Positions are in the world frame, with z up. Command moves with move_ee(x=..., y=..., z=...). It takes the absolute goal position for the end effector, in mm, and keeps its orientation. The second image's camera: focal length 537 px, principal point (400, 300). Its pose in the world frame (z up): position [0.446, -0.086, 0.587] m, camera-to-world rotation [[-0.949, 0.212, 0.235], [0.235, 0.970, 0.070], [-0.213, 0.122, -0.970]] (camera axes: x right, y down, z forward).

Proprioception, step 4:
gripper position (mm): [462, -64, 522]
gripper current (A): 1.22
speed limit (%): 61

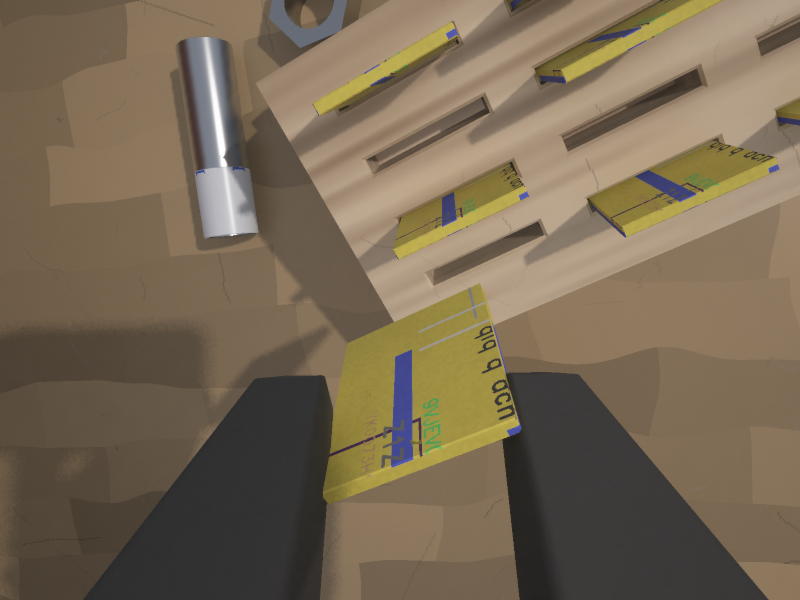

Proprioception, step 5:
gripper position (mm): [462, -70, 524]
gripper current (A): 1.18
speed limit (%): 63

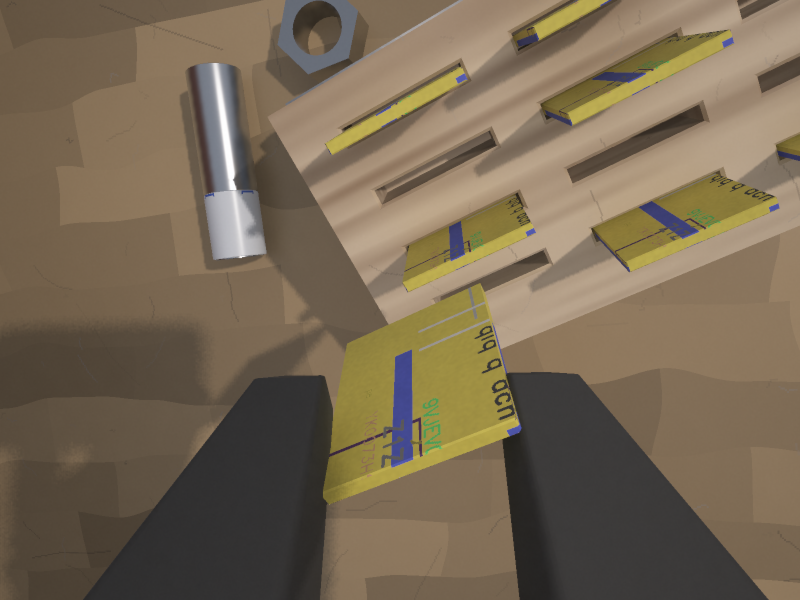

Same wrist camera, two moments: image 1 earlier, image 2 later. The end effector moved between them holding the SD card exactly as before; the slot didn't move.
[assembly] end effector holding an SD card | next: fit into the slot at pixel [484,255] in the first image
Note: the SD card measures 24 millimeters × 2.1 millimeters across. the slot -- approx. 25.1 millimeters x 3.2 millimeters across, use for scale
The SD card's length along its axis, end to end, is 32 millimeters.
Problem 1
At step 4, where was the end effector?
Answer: [462, -64, 522]
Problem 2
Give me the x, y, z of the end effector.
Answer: [462, -70, 524]
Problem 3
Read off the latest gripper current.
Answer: 1.18 A
